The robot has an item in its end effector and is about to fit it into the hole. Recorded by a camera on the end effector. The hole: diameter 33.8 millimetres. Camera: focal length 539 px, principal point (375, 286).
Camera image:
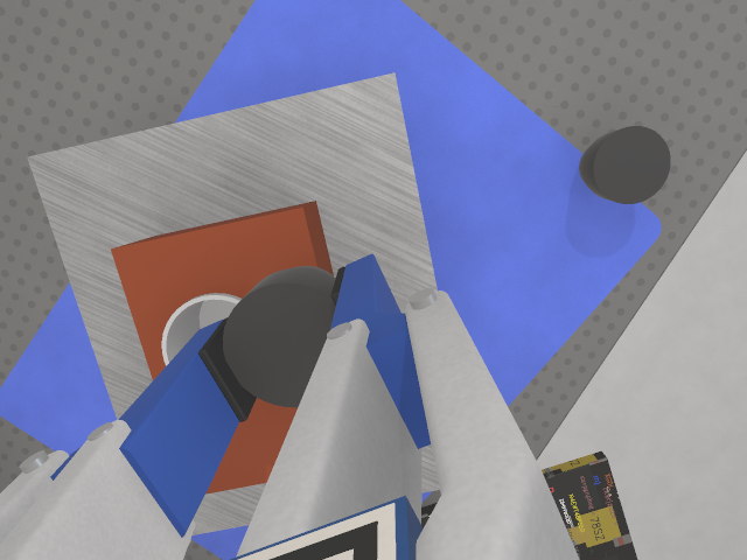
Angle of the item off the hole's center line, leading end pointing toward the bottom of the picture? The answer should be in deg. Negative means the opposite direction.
-5.9
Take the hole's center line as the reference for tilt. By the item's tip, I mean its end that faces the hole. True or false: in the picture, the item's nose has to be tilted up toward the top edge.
False
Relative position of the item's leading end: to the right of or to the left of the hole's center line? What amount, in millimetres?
Right, 29.9 mm
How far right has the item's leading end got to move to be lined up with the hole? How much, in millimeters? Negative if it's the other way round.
-29.9
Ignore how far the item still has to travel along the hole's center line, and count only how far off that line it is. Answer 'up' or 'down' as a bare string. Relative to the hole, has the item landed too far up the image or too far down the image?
up
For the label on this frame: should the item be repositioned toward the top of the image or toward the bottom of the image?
Bottom
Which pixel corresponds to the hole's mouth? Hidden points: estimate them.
(218, 350)
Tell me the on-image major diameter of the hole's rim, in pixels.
105 px
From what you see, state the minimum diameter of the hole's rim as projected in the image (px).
96 px
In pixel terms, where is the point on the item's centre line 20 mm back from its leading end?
(298, 328)
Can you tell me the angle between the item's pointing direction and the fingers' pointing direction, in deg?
0.0 degrees
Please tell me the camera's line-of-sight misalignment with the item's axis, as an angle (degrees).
21.7 degrees
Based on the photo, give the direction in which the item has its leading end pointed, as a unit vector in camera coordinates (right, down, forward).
[0.02, -0.31, 0.95]
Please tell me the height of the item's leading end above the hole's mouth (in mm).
2.8 mm
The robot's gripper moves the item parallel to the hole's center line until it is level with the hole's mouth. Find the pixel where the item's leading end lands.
(309, 301)
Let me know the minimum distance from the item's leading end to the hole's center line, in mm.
34.0 mm
